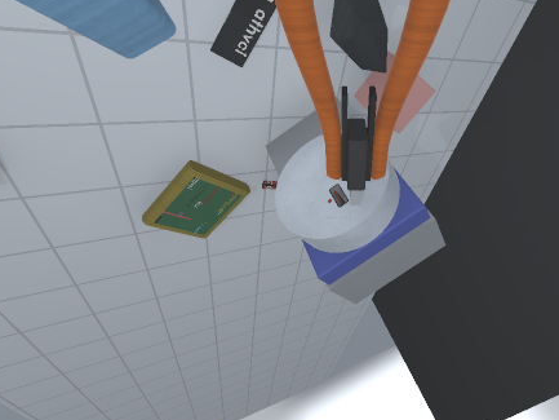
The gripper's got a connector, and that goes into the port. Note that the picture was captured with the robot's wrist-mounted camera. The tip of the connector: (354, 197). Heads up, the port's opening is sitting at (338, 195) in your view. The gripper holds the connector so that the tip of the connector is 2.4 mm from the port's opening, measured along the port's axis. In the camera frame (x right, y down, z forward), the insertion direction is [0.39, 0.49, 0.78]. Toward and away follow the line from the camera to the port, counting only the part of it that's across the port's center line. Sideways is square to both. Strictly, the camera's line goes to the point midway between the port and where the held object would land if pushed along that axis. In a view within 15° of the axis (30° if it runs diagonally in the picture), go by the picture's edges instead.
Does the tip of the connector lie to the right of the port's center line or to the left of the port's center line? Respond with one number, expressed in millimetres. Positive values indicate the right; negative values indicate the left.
5.7
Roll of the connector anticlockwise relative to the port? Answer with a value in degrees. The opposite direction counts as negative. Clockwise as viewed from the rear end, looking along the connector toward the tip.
-22
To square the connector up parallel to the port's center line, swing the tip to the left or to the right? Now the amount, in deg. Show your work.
Tip at (354, 197)
30 mm back along its center line: (356, 147)
If it were straight, that would be at (329, 164)
The difference has a component of 32.8 px to the right
At about 2.34 px/mm, that's 32.8 / 2.34 = 14.0 mm
Its rear end leans asin(14.0 / 30) = 28° that way, so its tip points to the left
Final answer: Right, 28 degrees
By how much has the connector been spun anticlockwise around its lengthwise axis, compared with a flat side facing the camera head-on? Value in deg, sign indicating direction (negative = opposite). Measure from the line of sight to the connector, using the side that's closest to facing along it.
4
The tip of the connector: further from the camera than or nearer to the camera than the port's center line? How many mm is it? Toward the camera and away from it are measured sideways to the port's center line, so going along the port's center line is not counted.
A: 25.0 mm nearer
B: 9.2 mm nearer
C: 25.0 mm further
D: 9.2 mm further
B
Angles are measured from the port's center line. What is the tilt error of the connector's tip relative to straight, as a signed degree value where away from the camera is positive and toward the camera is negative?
-2°
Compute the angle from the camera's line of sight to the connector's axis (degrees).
46 degrees
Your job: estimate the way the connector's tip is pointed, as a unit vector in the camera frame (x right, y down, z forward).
[0.00, 0.75, 0.67]
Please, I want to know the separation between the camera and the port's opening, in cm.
16.3 cm
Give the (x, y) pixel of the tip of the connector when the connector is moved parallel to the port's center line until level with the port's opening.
(356, 199)
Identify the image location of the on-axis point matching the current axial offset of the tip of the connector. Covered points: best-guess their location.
(336, 193)
